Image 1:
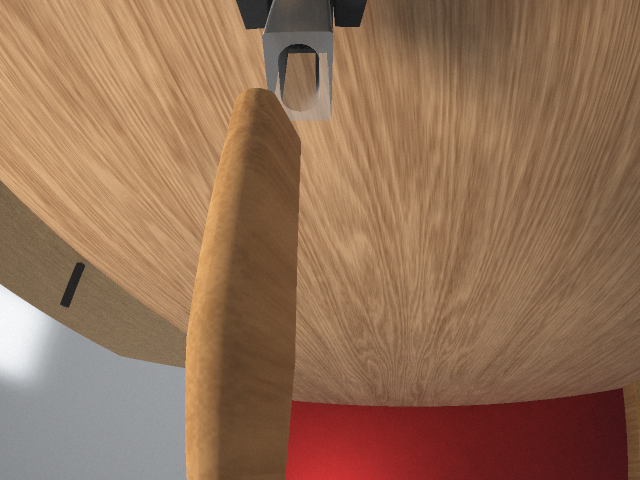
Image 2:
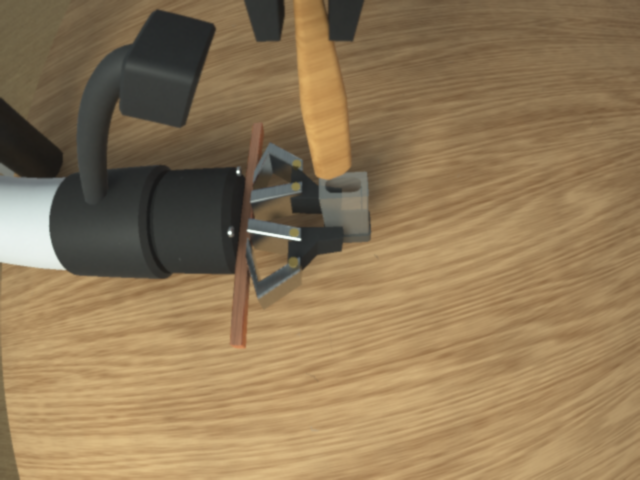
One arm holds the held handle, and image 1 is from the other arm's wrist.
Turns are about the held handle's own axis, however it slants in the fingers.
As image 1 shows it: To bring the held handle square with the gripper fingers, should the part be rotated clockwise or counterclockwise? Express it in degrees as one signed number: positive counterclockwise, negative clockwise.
-21

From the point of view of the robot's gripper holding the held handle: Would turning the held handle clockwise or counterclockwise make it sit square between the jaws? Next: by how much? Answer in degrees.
21 degrees clockwise

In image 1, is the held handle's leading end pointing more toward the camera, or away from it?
away
